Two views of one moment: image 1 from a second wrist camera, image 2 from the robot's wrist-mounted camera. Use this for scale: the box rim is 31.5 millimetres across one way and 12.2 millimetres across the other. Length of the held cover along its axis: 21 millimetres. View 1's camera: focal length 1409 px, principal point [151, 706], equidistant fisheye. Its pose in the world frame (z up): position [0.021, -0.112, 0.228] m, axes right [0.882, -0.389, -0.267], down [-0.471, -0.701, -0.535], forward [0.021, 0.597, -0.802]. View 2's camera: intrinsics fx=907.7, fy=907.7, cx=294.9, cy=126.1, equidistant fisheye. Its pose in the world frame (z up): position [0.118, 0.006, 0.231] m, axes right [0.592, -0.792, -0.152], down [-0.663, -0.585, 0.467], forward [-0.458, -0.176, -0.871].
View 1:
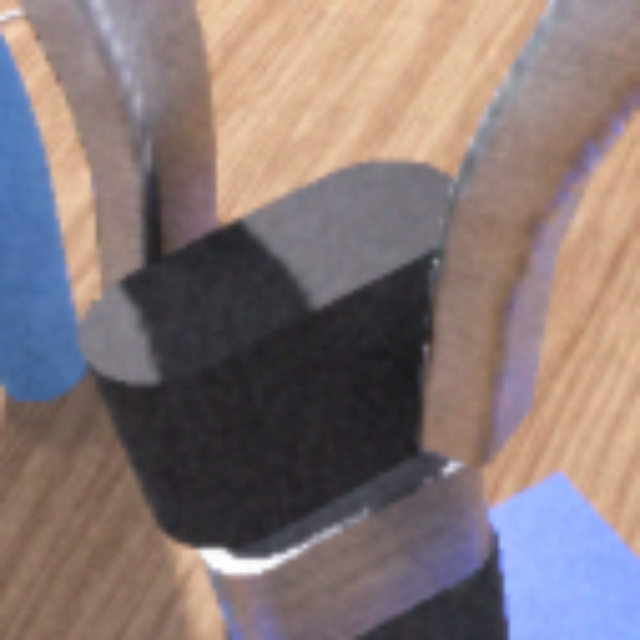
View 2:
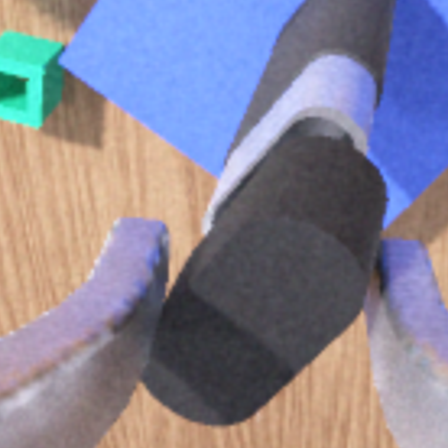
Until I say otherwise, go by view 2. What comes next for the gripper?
Tilt the held cover's rear end 4° to the right, pivoting on its leading end. Move the held cover 1.9 mm to the left and 1.7 mm nearer to the camera. Then push it straight on.
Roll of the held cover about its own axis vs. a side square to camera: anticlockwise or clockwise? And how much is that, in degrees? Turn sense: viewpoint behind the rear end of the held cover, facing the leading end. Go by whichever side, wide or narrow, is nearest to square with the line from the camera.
clockwise, 16°
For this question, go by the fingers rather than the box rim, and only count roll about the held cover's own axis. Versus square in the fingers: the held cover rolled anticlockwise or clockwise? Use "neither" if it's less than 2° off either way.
clockwise
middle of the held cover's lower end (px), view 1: [324, 434]
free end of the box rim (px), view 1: [336, 479]
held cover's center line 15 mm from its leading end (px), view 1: [288, 312]
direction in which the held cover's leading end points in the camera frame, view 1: [0.29, 0.58, 0.76]
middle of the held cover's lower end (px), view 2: [281, 240]
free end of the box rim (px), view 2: [281, 190]
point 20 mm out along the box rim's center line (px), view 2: [255, 274]
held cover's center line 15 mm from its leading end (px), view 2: [254, 305]
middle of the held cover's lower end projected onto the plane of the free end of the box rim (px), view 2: [291, 203]
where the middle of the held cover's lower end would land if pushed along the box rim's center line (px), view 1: [340, 498]
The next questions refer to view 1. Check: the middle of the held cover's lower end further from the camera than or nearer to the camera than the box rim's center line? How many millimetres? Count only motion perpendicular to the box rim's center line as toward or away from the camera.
nearer, 2.6 mm
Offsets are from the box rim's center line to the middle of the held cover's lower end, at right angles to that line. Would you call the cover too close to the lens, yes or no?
Yes
